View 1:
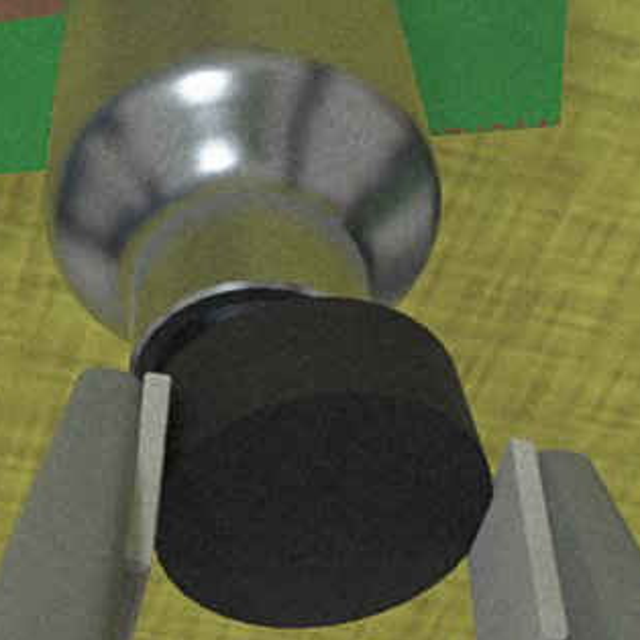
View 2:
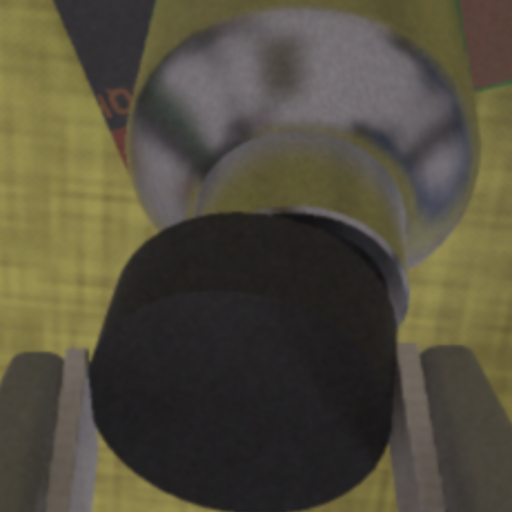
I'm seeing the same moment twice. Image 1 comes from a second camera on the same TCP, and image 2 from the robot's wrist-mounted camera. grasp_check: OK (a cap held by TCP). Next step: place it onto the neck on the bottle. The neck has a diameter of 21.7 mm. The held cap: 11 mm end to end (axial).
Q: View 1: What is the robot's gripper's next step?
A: Swing the cap's rear end 4° left, pivoting on its leading end. Shift the cap 3.8 mm left and 1.0 mm to the near side. Then guide it straight on.
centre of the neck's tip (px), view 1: (255, 381)
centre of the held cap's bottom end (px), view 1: (303, 417)
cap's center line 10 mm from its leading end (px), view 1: (322, 506)
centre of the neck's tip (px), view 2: (295, 299)
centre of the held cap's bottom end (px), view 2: (253, 325)
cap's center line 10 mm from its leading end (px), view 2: (238, 400)
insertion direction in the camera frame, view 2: [0.08, -0.56, 0.82]
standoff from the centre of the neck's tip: 3.8 mm
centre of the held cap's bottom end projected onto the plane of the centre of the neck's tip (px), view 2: (255, 299)
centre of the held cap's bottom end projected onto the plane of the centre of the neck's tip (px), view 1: (300, 386)
